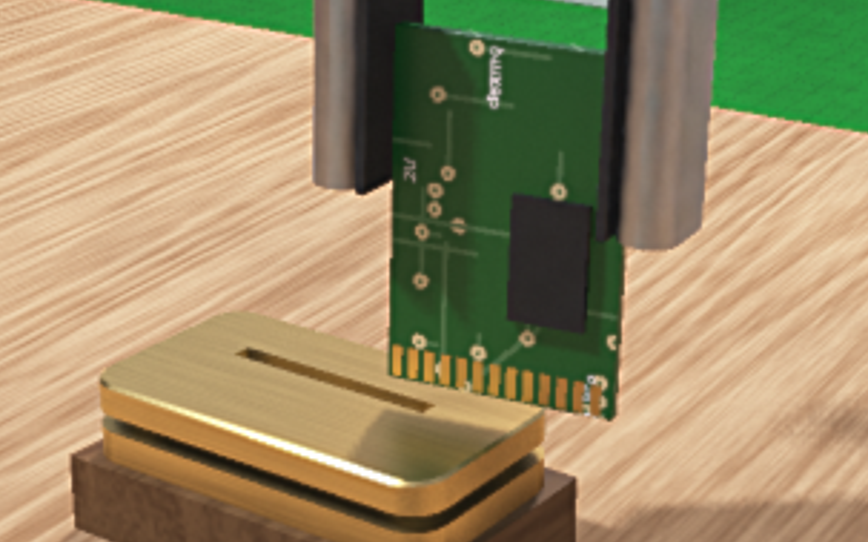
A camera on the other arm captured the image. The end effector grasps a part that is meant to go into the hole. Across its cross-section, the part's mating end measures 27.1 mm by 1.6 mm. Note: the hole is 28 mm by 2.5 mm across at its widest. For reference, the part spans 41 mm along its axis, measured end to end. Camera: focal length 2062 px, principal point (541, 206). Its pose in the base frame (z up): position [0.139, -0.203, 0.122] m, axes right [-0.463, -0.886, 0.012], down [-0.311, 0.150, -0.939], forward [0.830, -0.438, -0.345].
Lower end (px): (500, 396)
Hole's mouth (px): (332, 379)
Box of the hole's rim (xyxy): [234, 347, 435, 413]
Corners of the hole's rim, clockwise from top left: (234, 354), (248, 347), (435, 405), (422, 413)
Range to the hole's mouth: 24.3 cm
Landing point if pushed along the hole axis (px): (500, 419)
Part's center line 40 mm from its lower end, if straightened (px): (502, 50)
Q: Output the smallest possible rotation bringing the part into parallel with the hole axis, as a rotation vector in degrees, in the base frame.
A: [-2, -1, 0]
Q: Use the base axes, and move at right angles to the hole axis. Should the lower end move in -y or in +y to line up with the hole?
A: +y
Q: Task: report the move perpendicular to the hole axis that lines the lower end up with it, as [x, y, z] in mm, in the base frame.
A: [18.2, 12.8, 0.0]
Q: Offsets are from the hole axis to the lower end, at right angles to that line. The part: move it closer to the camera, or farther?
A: Farther
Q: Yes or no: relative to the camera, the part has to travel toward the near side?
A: No
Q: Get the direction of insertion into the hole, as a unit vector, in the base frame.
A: [0.00, 0.00, -1.00]
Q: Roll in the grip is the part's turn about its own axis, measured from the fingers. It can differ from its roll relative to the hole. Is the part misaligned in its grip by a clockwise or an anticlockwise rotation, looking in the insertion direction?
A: Anticlockwise
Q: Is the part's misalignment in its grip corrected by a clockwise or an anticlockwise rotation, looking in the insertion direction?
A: Clockwise
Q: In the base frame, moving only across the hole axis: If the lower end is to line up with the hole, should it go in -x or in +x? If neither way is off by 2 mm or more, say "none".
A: +x
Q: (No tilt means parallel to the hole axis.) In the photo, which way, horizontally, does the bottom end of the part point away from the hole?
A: Left
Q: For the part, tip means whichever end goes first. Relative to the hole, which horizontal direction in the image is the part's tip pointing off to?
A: Left
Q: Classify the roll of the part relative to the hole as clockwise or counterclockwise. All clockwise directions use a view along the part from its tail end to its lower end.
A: Counterclockwise
